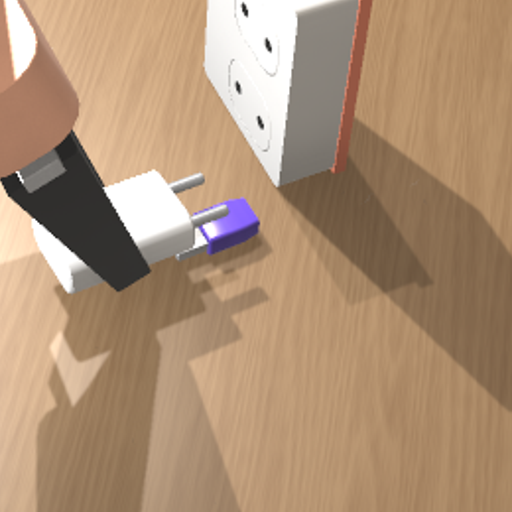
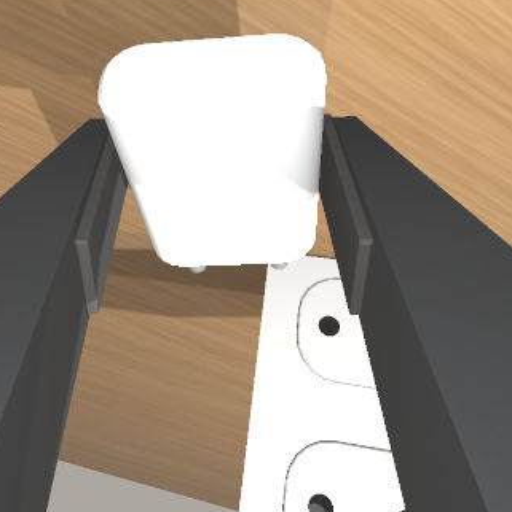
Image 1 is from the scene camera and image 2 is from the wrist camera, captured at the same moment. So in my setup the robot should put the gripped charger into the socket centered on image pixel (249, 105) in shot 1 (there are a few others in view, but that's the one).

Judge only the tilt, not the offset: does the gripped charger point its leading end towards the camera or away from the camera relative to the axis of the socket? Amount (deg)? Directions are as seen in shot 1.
Away, 2 degrees
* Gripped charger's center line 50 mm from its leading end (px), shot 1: (88, 240)
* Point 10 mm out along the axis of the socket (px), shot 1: (225, 113)
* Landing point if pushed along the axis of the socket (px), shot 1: (288, 168)
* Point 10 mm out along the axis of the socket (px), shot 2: (371, 316)
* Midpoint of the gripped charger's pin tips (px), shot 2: (238, 263)
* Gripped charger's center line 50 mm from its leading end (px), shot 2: (218, 131)
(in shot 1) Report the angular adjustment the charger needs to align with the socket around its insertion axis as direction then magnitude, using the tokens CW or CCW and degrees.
CW 9
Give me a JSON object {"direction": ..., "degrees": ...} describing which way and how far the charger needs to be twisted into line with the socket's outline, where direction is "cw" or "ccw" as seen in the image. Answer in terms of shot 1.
{"direction": "cw", "degrees": 9}
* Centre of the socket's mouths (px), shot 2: (365, 331)
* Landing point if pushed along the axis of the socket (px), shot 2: (240, 313)
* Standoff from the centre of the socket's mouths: 29.9 mm
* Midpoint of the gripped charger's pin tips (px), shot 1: (214, 193)
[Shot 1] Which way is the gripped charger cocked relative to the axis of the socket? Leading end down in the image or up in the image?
Up
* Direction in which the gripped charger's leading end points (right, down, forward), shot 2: [0.12, 0.61, 0.78]
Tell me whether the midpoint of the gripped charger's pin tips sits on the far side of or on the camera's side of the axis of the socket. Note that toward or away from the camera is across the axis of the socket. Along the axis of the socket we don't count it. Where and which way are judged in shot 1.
Camera's side
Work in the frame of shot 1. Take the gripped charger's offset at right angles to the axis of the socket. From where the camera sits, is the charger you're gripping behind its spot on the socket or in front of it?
In front
